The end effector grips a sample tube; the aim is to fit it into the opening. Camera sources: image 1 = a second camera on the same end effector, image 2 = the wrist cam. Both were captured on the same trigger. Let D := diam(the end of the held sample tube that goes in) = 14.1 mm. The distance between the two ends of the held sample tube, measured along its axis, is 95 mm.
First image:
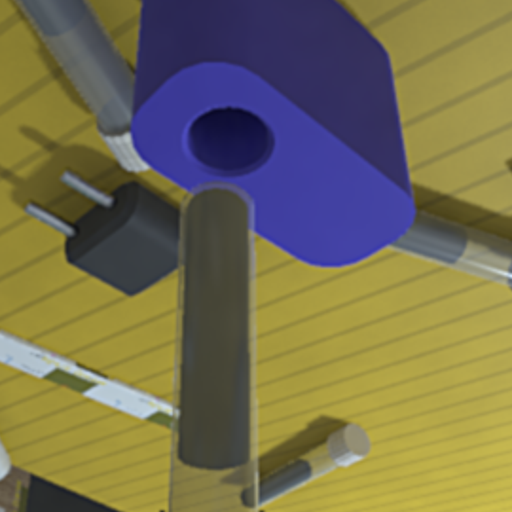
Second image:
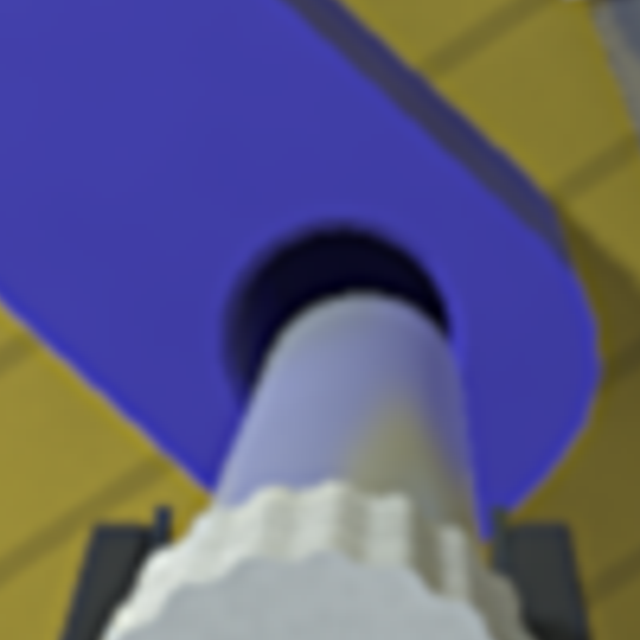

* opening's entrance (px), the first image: (228, 143)
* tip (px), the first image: (217, 203)
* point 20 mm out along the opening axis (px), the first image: (228, 217)
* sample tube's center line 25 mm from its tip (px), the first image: (216, 313)
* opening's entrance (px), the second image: (342, 339)
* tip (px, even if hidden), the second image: (363, 394)
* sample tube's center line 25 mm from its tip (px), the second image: (355, 454)
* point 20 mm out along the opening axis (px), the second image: (332, 390)
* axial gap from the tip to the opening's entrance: 17 mm
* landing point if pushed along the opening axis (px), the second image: (369, 350)
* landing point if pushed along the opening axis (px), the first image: (218, 140)
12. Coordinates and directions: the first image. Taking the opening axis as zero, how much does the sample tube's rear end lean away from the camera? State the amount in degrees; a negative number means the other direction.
3
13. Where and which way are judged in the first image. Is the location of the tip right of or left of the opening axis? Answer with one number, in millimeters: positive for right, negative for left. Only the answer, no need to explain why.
-2
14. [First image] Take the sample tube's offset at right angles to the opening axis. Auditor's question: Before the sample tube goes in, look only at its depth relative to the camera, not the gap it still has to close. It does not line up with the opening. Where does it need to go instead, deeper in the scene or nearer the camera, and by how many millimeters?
Deeper in the scene, 1 mm
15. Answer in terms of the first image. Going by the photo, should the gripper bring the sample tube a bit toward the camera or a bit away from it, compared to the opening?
A bit away from the camera, 1 mm.
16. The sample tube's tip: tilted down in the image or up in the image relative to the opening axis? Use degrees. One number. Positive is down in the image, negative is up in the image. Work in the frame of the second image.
3
